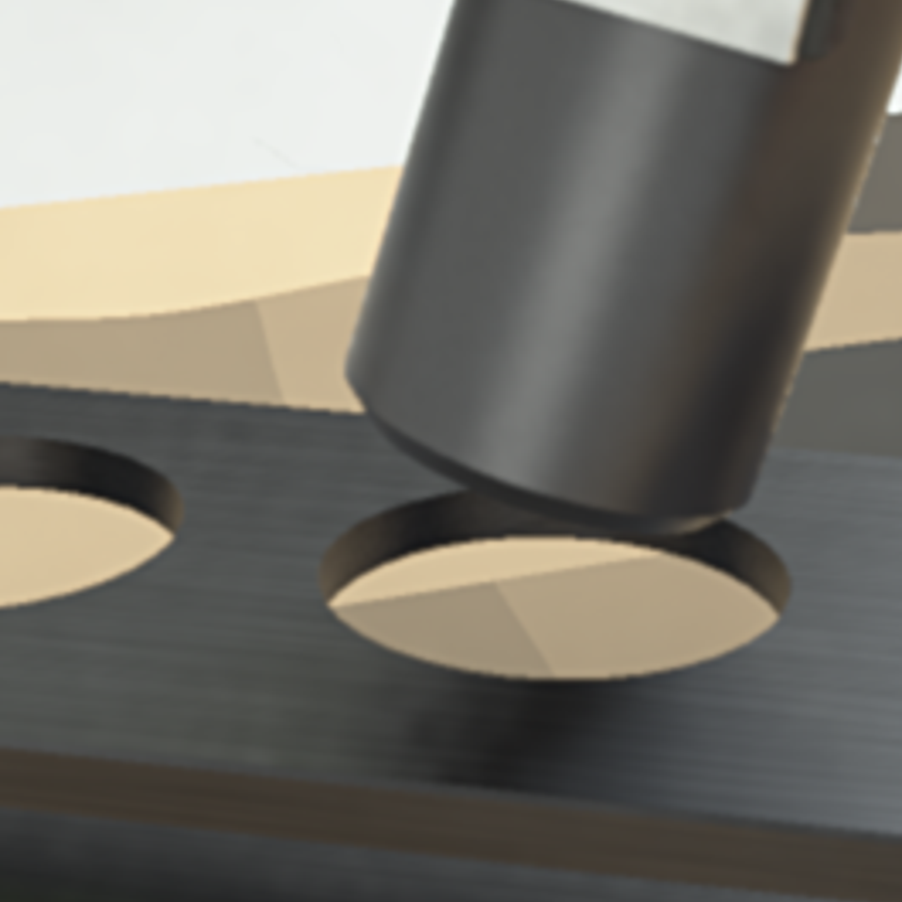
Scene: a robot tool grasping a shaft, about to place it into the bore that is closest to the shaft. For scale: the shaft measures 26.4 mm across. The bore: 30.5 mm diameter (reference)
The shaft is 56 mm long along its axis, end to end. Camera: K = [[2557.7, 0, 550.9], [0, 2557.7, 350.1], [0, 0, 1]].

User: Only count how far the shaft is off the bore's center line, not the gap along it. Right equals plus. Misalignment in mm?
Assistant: -1 mm
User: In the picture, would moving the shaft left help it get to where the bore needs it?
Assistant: No
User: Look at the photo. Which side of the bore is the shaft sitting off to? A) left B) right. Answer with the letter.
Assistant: A
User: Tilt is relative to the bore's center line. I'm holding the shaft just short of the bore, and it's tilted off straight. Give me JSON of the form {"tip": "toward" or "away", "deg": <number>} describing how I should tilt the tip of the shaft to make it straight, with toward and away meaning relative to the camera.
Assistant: {"tip": "away", "deg": 3}
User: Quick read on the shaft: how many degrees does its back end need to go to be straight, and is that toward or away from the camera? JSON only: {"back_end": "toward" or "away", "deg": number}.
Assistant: {"back_end": "toward", "deg": 3}
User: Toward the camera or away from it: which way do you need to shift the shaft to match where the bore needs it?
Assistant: Away
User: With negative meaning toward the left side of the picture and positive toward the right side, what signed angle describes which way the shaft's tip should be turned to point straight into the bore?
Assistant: +16°
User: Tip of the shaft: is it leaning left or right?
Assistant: Left.
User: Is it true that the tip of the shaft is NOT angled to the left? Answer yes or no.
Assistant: no
